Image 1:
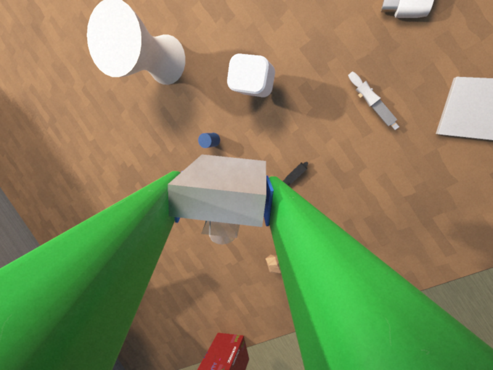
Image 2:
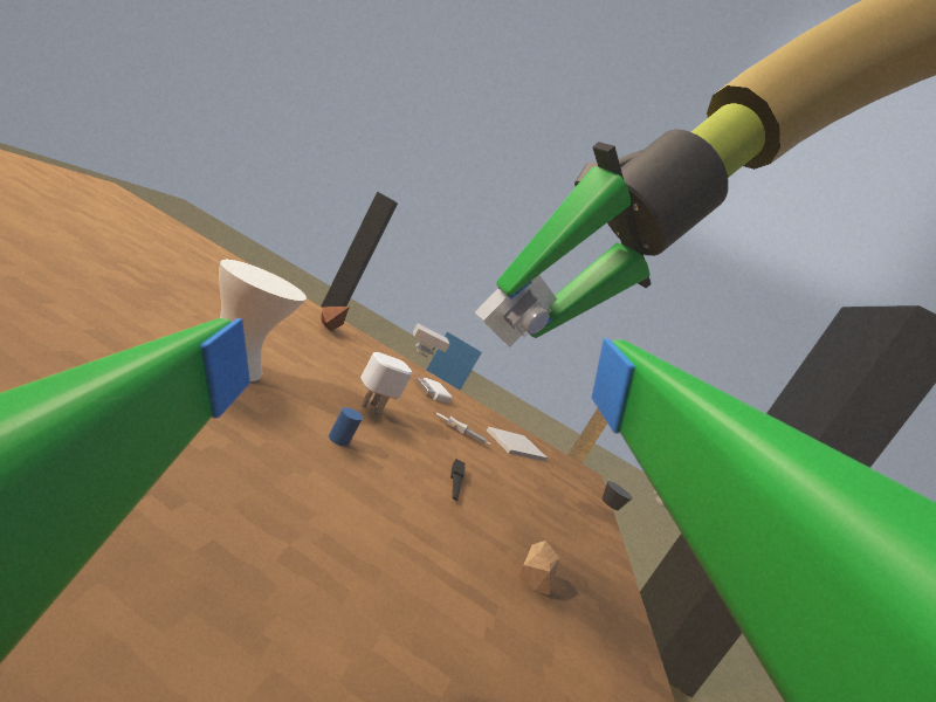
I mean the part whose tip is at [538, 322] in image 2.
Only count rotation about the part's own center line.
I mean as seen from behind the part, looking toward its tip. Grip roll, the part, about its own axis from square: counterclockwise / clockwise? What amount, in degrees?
7 degrees clockwise
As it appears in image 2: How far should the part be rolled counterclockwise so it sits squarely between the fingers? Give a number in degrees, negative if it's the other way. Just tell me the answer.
-7
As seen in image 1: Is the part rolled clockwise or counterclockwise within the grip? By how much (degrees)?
7 degrees clockwise
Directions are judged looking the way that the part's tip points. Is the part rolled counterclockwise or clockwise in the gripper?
clockwise
